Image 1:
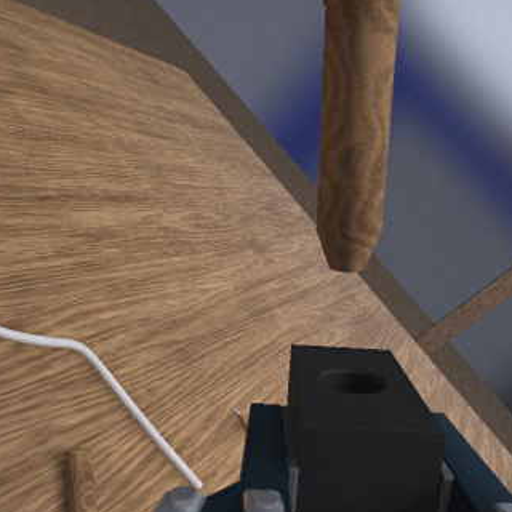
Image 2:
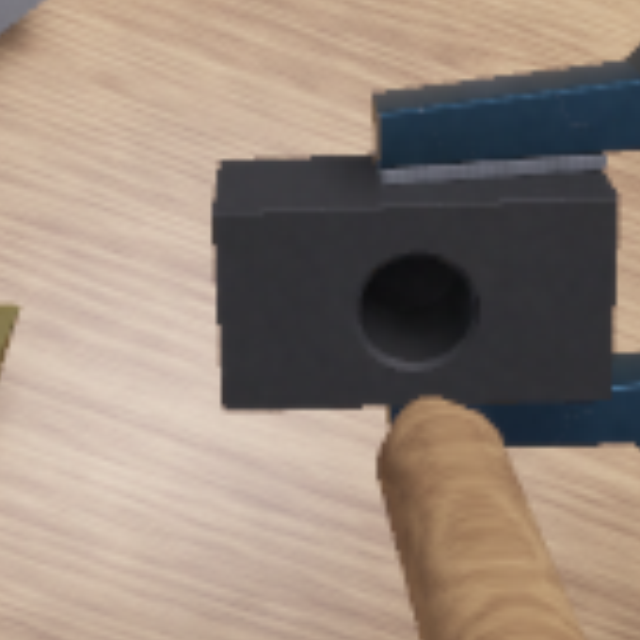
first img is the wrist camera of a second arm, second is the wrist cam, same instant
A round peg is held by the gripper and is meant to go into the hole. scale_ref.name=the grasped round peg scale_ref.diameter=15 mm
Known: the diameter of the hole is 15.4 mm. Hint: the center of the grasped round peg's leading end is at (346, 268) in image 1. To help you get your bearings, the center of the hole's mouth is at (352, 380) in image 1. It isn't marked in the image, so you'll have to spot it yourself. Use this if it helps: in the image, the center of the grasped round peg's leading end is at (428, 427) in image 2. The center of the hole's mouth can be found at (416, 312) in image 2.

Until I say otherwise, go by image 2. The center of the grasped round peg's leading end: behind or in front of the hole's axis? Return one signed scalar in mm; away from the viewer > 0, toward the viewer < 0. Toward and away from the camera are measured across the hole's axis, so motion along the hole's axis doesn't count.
3.8

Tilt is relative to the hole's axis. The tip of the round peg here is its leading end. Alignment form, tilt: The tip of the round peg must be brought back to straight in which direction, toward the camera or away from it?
The tip must be brought back 3.2° away from the camera.

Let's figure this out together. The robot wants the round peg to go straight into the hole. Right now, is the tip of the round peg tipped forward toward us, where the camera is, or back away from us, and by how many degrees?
Forward toward us, 3.2 degrees.

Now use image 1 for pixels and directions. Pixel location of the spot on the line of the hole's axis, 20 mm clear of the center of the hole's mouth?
(359, 302)

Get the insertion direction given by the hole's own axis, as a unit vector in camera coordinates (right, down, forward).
[-0.05, 0.97, 0.24]

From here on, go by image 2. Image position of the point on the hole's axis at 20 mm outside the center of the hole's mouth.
(427, 370)

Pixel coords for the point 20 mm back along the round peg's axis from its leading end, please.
(457, 511)

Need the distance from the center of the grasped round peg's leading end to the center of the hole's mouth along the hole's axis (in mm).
28.0

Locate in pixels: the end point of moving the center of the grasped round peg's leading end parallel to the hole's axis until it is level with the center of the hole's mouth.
(413, 339)

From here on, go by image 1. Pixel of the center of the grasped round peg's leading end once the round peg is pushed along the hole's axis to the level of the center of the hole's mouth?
(336, 378)
